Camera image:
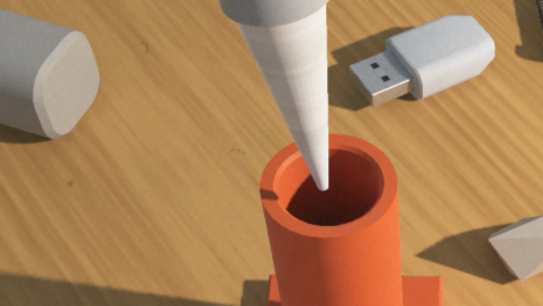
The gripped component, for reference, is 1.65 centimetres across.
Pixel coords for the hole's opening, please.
[329, 183]
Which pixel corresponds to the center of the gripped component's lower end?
[323, 187]
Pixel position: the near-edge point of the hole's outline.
[333, 223]
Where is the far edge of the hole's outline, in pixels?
[324, 146]
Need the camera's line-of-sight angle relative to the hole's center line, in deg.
41.0 deg
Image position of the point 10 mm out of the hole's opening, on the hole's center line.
[324, 144]
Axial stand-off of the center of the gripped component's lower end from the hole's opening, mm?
4.0 mm
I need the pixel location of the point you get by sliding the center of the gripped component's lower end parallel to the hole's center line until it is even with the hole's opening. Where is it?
[325, 202]
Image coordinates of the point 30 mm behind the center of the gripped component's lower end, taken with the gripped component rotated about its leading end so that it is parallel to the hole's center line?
[307, 53]
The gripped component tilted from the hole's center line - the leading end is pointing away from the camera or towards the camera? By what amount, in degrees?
towards, 8.6 deg
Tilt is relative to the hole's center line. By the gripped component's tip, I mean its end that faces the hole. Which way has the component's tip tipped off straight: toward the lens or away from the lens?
Toward the lens, by 8.6°.
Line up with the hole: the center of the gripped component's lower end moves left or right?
right
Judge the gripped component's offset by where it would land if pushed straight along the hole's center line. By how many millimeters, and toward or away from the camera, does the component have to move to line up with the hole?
4.0 mm away from the camera.
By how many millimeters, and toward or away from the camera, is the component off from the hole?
4.0 mm toward the camera.
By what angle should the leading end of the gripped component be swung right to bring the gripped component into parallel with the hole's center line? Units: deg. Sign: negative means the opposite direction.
-5.1
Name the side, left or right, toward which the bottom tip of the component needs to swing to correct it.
left
